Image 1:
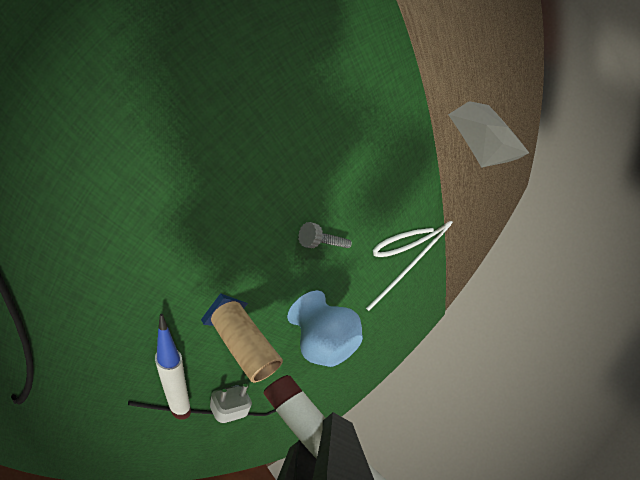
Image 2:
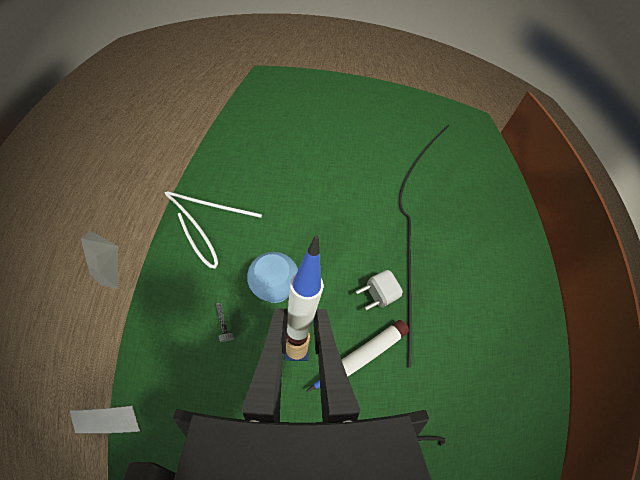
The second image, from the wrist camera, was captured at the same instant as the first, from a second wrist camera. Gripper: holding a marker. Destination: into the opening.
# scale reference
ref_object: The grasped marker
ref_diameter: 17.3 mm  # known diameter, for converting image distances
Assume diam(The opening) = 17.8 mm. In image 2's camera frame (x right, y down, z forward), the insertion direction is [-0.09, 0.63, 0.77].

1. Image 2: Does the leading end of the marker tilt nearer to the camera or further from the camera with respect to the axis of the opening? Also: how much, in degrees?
1 deg nearer
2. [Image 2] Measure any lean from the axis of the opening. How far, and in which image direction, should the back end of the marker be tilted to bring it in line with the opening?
3° to the left
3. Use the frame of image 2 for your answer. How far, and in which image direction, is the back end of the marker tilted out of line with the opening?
3° to the right
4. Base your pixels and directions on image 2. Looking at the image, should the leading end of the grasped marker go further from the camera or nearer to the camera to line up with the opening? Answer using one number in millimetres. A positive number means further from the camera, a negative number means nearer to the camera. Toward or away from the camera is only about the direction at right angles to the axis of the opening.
+1
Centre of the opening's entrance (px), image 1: x=267, y=371
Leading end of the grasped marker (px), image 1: x=276, y=383
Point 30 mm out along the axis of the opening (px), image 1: x=303, y=414
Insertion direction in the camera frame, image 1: [-0.66, -0.56, 0.51]
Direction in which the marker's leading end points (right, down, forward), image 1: [-0.63, -0.61, 0.49]
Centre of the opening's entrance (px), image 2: x=296, y=335
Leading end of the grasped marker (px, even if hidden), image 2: x=297, y=334
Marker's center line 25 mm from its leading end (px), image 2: x=299, y=322
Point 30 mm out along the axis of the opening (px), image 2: x=297, y=323
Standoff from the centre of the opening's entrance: 8 mm
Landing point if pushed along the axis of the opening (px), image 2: x=297, y=337
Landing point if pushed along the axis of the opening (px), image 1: x=266, y=371
